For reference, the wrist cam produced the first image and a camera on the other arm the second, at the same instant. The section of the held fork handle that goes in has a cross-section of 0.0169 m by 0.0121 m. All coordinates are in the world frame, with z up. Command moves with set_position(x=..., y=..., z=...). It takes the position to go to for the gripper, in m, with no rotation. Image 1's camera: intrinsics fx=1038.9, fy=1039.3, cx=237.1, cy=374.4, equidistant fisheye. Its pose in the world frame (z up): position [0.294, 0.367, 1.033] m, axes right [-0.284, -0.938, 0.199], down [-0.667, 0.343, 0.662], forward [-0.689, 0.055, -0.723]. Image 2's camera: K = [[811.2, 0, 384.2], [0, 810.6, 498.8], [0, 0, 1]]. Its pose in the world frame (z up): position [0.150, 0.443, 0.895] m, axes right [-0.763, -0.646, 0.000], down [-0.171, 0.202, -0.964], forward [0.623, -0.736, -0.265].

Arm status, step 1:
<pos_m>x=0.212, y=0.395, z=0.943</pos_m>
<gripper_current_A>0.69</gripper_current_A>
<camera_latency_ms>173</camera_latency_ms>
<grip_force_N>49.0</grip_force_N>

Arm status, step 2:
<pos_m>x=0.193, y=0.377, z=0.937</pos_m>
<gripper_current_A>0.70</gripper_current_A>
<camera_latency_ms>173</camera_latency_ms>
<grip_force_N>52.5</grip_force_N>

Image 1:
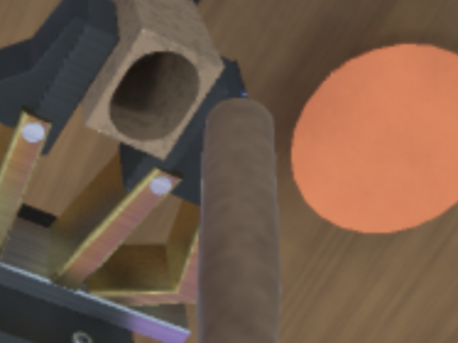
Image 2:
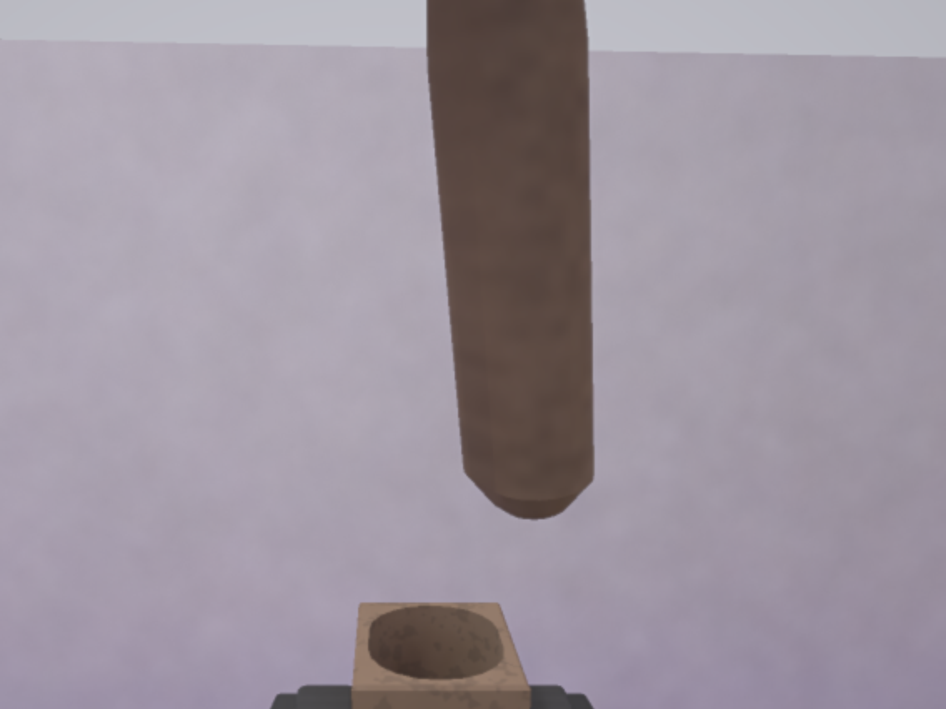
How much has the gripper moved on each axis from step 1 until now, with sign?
x=-0.019, y=-0.018, z=-0.006
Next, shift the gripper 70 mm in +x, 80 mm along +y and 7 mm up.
set_position(x=0.263, y=0.457, z=0.944)
